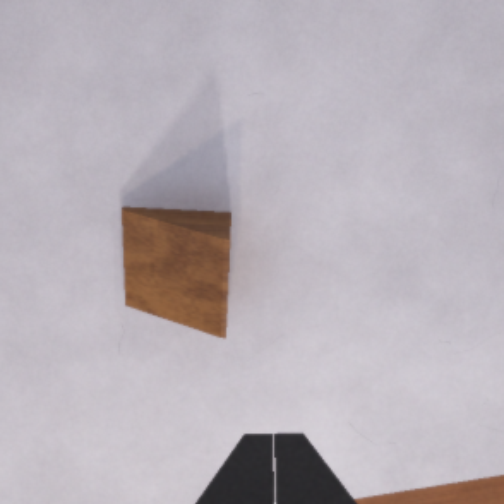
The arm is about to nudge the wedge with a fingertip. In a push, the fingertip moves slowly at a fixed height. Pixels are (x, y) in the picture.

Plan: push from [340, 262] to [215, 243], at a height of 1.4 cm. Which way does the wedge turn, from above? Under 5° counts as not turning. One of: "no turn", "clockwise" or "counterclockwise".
counterclockwise
